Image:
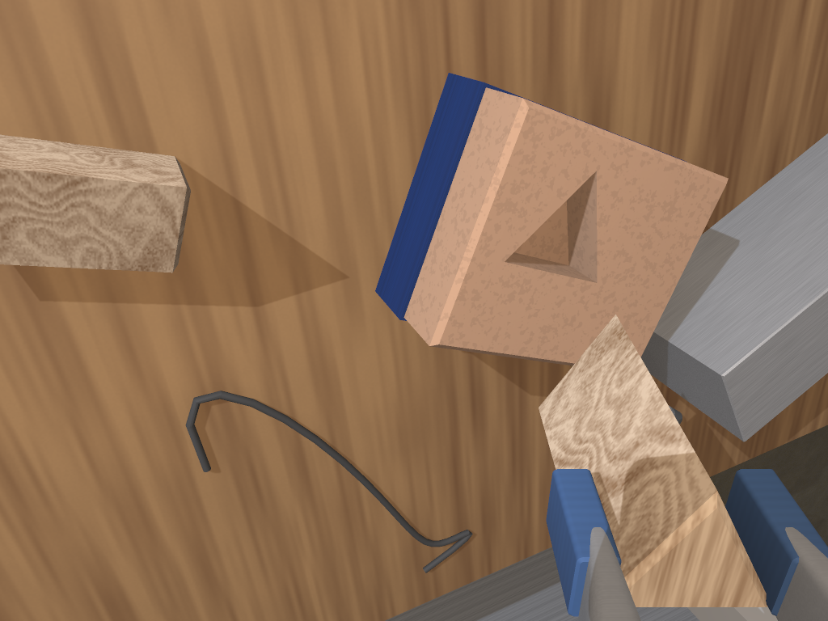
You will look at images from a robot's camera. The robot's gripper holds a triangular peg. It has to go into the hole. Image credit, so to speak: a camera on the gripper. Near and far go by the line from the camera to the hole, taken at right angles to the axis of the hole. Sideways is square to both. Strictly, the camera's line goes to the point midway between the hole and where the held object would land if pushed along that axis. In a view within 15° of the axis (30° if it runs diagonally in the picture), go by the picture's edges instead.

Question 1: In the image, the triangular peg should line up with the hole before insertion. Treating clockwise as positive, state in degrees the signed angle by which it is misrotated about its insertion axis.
-21°
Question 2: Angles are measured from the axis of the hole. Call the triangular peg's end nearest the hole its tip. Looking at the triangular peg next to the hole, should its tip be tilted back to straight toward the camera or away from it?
Its tip should be tilted back toward the camera.
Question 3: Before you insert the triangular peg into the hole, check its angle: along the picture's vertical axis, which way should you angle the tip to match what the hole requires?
Down
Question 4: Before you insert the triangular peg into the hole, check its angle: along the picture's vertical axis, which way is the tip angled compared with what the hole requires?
Up
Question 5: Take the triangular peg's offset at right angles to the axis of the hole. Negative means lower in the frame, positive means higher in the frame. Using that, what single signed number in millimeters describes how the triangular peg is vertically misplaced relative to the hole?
-23.9 mm
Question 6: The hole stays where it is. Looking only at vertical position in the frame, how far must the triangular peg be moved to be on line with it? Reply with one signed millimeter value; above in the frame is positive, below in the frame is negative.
+23.9 mm
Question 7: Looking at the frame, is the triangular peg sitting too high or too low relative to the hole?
Too low
